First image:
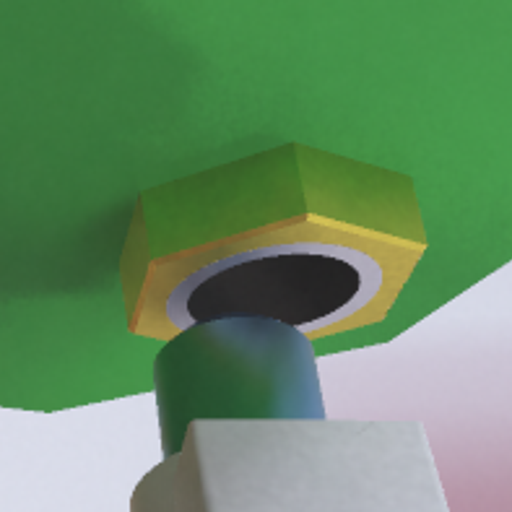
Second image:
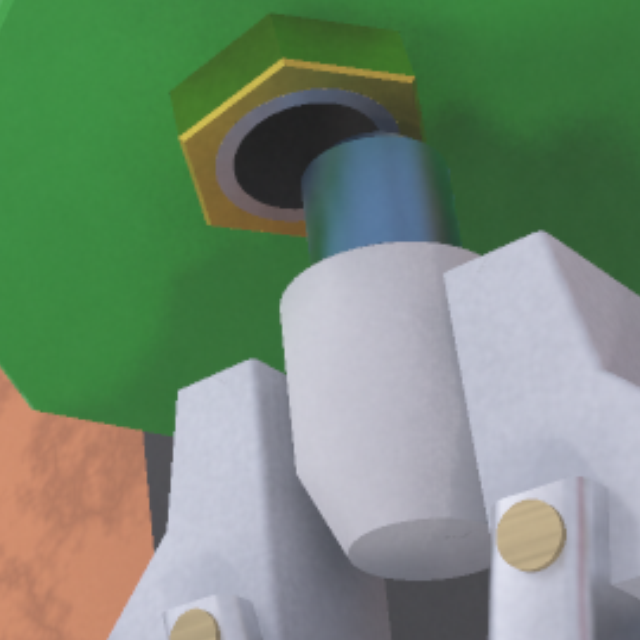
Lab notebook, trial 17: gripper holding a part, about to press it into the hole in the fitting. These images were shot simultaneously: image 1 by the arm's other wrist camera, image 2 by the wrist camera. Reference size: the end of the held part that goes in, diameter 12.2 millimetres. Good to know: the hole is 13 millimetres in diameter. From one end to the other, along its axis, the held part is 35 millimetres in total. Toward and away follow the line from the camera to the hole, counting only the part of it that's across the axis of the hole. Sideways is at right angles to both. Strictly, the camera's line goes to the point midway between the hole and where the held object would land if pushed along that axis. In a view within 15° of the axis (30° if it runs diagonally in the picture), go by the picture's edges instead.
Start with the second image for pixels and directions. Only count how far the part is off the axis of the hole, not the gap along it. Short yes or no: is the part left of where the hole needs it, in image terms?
No
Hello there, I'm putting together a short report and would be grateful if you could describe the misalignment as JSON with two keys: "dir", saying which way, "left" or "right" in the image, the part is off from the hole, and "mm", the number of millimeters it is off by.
{"dir": "right", "mm": 5.0}
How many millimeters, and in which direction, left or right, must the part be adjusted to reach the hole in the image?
5.0 mm, left
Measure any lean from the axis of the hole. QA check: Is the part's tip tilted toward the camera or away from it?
The tip is tilted 8° toward the camera.
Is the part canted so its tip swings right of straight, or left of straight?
Right
